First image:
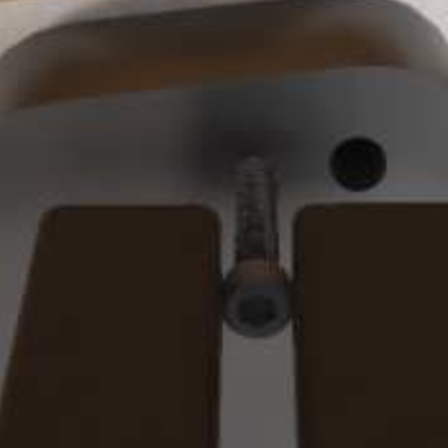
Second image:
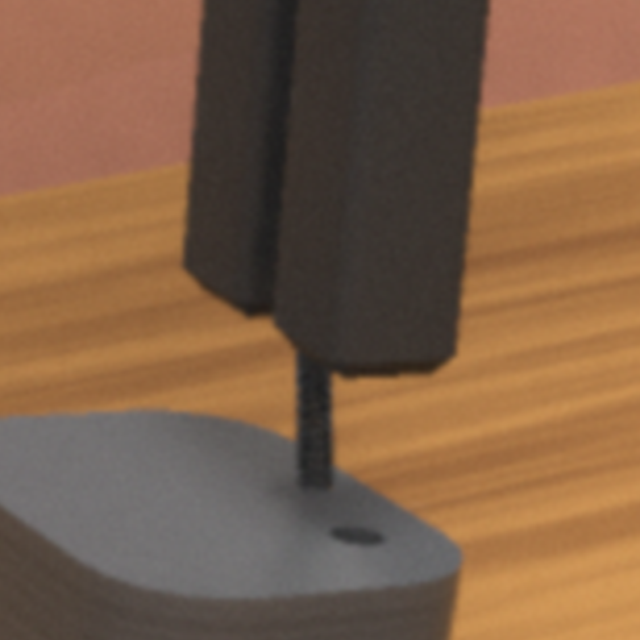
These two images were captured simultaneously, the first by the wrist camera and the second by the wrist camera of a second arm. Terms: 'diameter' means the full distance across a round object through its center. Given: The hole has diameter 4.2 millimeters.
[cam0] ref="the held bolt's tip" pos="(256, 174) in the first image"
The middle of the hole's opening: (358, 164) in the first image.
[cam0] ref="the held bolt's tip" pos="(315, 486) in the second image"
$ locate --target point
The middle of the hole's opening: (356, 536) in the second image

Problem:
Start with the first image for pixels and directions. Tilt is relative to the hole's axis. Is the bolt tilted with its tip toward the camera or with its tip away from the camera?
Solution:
It's tilted 8° with its tip toward the camera.
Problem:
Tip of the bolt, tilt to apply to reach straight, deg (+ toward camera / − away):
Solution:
-8°
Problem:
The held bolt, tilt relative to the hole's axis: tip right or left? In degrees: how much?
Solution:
3° right
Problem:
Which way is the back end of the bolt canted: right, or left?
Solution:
It's canted left.
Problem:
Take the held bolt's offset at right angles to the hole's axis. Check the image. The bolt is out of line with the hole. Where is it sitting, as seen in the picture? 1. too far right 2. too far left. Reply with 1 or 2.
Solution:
2
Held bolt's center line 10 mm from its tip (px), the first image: (256, 247)
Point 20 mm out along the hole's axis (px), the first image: (384, 275)
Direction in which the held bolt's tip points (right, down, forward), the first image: [-0.01, -0.34, 0.94]
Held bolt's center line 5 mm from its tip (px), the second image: (314, 425)
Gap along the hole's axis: 1 mm
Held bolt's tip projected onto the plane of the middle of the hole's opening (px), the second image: (313, 503)
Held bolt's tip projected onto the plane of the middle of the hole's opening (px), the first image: (255, 168)
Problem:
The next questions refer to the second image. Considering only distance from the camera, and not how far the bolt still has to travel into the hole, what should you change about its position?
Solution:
Move it closer to the camera
